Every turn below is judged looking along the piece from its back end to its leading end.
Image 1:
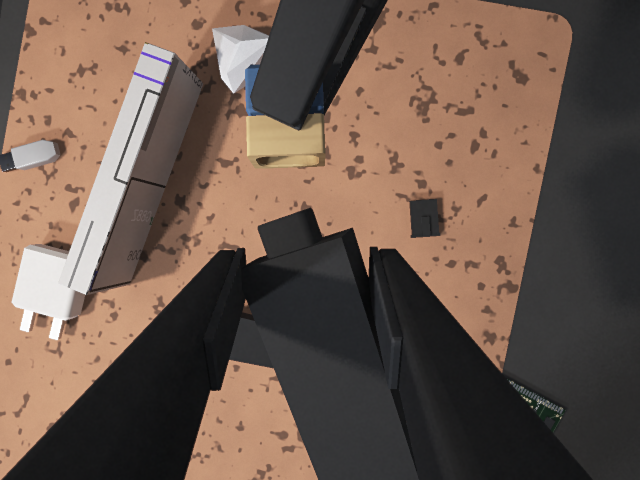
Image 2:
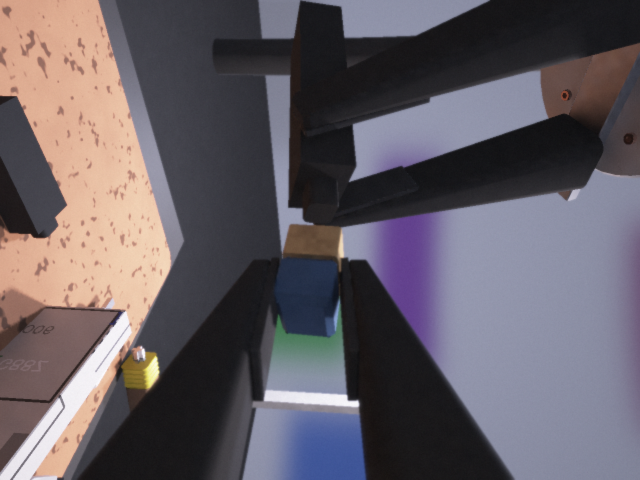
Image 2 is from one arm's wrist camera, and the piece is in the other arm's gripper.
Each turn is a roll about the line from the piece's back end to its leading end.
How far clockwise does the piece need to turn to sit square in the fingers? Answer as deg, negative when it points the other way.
+15
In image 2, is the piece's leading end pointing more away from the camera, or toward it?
toward
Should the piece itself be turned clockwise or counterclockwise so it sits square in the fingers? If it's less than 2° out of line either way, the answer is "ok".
clockwise
